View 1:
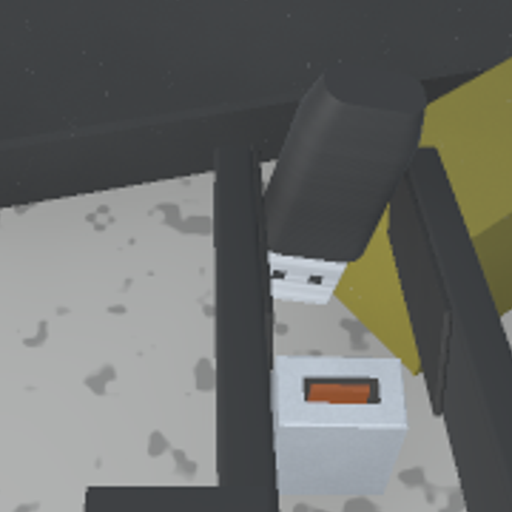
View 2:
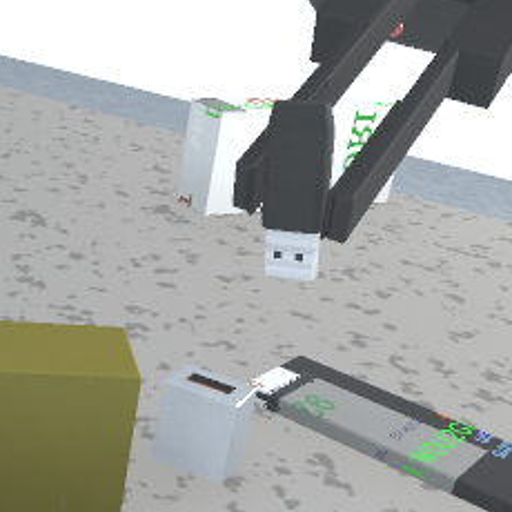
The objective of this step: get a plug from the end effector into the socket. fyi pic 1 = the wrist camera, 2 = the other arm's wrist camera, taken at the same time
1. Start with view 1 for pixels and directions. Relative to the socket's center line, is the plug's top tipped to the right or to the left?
right
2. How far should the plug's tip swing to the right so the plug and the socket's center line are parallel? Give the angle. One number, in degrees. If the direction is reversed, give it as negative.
9
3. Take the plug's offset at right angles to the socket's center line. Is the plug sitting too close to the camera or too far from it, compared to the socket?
Too close
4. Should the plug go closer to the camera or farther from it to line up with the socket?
Farther
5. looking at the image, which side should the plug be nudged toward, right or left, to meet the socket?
right
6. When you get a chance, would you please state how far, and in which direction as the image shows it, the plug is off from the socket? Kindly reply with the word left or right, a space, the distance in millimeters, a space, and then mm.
left 11.9 mm
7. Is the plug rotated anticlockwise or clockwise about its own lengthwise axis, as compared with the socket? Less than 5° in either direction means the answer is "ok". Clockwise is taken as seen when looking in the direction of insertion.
ok
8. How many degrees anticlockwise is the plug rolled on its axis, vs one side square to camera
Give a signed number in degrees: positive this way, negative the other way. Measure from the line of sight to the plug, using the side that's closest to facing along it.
22
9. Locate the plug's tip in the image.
[285, 288]
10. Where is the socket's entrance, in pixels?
[341, 390]
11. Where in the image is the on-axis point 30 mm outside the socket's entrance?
[371, 280]
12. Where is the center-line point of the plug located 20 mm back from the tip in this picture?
[325, 199]
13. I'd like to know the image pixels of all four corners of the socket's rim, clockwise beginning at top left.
[302, 376], [378, 377], [380, 404], [304, 402]
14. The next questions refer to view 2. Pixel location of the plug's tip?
[290, 276]
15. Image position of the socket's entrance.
[210, 383]
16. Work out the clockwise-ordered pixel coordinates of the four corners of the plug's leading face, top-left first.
[263, 275], [270, 271], [316, 277], [310, 282]
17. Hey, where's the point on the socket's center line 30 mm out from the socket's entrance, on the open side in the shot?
[231, 277]
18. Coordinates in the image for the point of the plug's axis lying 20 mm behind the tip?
[295, 194]
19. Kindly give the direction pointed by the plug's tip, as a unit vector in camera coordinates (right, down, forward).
[0.03, 0.91, 0.42]
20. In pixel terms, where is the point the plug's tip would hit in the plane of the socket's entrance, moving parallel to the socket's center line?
[263, 394]
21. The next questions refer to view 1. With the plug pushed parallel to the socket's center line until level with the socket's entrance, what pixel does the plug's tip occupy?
[262, 409]
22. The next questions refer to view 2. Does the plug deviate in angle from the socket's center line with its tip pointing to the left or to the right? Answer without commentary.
right
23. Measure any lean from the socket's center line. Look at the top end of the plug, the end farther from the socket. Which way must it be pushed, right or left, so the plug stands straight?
Right
